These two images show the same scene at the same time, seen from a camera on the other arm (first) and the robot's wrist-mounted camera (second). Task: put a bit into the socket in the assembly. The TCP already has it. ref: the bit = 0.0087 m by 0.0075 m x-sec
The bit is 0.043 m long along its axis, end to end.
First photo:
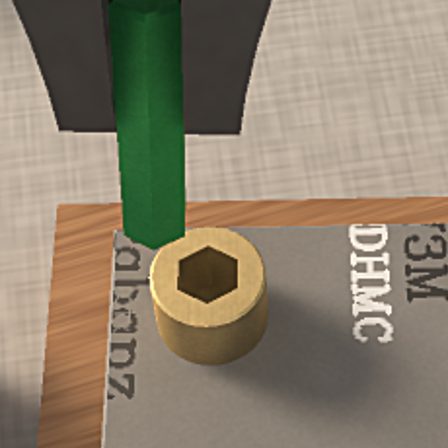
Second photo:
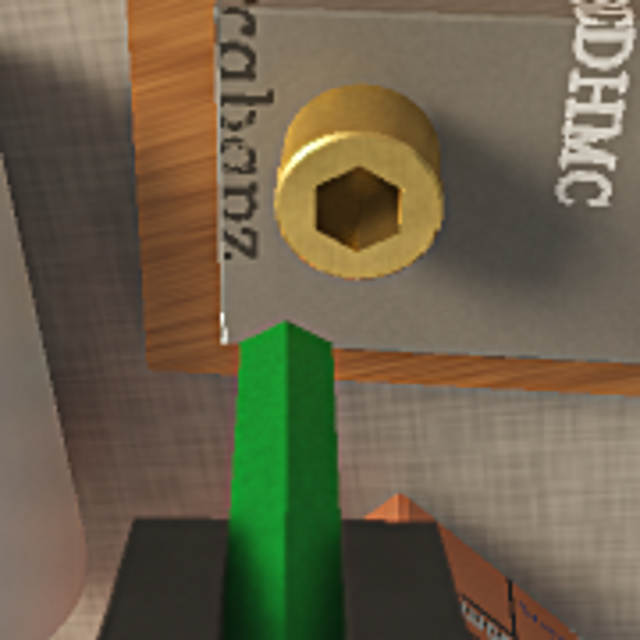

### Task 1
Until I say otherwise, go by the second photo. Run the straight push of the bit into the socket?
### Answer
No. Swing the bit's rear end 4 deg left, pivoting on its tip. Move the bit 5.0 mm right and 4.4 mm closer to the camera. Then push it straight in.
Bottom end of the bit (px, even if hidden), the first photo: x=154, y=223
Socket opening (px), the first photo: x=207, y=274
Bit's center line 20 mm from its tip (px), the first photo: x=151, y=127
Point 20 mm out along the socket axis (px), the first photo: x=197, y=191
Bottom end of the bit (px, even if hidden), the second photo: x=286, y=360
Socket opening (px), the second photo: x=358, y=209
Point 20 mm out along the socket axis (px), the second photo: x=351, y=328
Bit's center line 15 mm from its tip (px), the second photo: x=285, y=480
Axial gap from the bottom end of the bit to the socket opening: 19.1 mm
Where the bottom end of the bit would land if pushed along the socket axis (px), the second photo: x=301, y=244
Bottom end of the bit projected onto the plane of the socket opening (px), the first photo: x=168, y=301

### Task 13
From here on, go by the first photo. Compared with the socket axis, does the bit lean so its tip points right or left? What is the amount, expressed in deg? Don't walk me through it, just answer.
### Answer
4 deg left

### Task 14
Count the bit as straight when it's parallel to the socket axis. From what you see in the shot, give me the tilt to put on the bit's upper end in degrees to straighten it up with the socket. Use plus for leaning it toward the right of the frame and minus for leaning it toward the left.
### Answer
-4°
